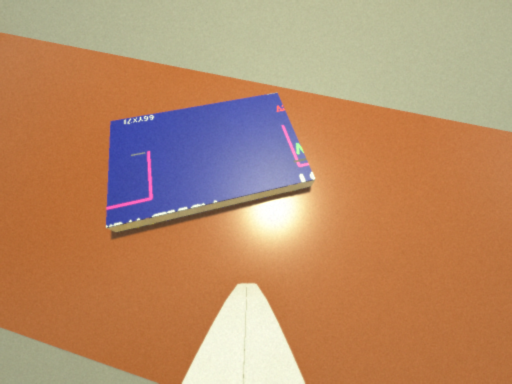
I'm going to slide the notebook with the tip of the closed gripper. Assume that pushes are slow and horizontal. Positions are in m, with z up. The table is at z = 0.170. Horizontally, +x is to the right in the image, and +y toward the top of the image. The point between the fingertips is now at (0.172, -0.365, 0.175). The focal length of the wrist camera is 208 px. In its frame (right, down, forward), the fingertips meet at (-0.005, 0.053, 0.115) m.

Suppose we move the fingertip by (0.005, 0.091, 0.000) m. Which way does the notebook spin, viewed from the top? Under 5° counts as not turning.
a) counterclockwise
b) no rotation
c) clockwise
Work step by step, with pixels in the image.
The push goes from (247, 287) to (256, 152).
In the image, it goes mostly up.
The center of mass is at (208, 153).
The push's line passes right of the center of mass.
Pushing up, right of the center of mass, turns it counterclockwise.
Answer: a
